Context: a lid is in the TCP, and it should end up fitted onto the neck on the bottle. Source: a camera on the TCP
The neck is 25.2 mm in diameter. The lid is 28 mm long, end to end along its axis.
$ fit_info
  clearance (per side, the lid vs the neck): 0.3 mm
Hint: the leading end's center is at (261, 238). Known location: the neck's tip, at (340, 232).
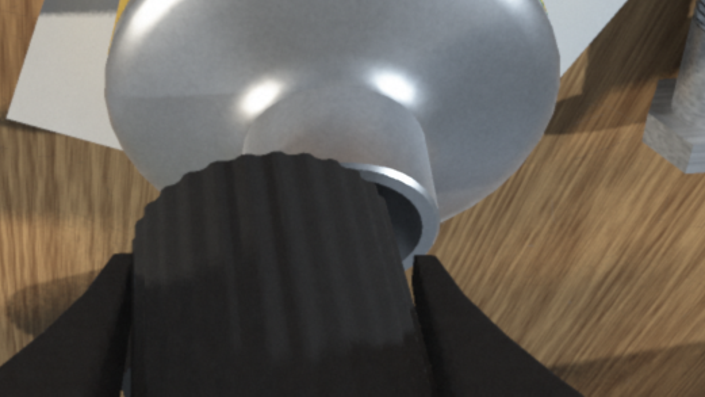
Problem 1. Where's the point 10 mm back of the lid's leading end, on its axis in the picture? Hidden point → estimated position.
(272, 316)

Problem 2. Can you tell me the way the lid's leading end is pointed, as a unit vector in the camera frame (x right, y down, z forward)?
[-0.11, -0.62, 0.77]

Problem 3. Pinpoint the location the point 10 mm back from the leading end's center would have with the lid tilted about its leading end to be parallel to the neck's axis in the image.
(261, 315)

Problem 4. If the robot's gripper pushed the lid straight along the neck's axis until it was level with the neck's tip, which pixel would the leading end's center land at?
(262, 201)

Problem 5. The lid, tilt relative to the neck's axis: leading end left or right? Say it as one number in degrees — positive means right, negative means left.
-7

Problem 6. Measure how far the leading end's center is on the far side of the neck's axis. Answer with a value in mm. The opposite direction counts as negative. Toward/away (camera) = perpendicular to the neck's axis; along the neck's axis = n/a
-6.5

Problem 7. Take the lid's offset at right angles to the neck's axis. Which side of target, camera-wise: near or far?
Near.
